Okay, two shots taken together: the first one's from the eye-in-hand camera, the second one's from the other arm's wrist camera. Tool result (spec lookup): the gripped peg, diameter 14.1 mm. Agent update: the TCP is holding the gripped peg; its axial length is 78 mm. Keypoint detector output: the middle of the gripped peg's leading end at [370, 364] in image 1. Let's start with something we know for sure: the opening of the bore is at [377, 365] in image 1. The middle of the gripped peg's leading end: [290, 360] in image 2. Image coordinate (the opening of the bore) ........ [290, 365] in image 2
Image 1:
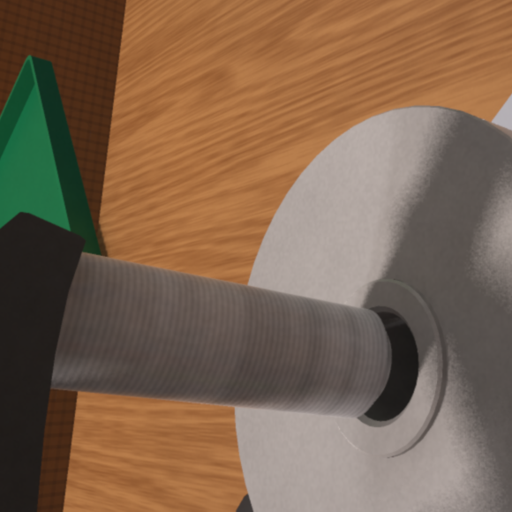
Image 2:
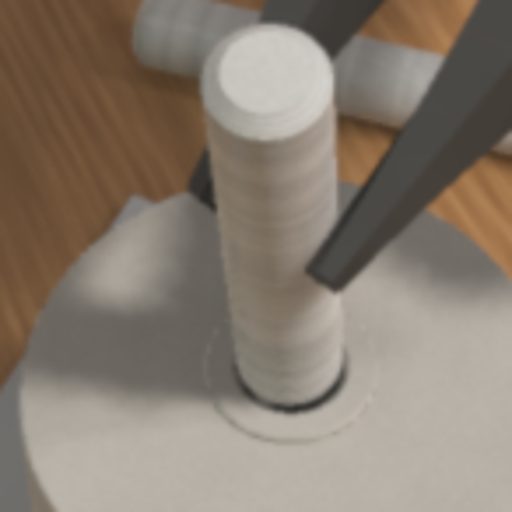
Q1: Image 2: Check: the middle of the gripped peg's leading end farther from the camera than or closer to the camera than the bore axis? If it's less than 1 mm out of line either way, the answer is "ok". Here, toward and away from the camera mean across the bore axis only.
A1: ok
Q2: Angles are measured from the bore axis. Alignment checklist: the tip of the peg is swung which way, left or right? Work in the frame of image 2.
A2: right
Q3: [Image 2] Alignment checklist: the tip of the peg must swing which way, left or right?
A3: left
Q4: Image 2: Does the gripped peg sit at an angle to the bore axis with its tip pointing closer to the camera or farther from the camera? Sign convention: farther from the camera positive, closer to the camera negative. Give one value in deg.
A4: 11
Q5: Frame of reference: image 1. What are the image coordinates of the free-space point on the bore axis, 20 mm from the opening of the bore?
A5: [248, 363]
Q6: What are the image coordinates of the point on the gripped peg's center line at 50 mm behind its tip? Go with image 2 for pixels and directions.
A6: [276, 192]
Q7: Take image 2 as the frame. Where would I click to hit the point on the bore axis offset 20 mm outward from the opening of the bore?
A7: [291, 276]
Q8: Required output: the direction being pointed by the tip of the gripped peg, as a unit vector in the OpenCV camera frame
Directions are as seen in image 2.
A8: [0.04, 0.49, 0.87]
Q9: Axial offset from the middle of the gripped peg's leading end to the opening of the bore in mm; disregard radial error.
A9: 1 mm
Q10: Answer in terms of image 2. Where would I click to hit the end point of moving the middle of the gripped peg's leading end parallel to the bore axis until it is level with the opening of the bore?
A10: [290, 365]
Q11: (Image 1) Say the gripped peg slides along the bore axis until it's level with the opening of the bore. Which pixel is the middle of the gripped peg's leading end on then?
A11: [376, 364]
